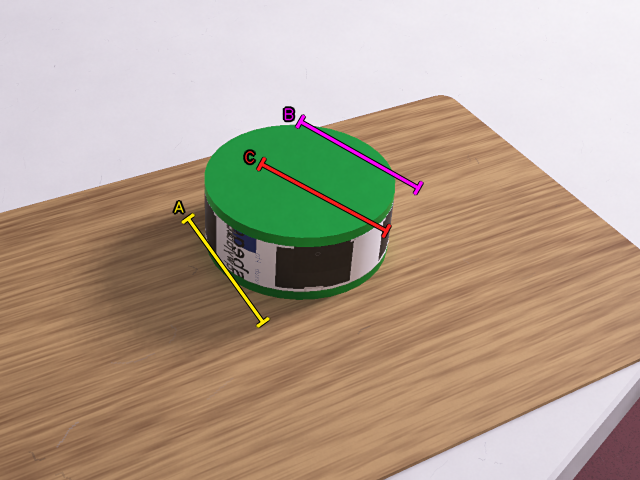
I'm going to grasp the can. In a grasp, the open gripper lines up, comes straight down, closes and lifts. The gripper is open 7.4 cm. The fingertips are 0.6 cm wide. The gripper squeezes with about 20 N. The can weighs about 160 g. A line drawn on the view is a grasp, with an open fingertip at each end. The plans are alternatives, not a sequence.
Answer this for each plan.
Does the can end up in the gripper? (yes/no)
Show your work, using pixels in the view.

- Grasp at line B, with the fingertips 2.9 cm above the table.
Open fingertips: (300, 121) and (418, 188)
Way in: clear.
The fingers overlap it by 0.6 cm from their tips.
They meet a corner or a slope.
That's too steep for friction to hold.
Answer: no

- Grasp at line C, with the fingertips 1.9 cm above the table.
Open fingertips: (261, 164) and (386, 230)
Way in: a finger hits the can at (257, 139).
Answer: no
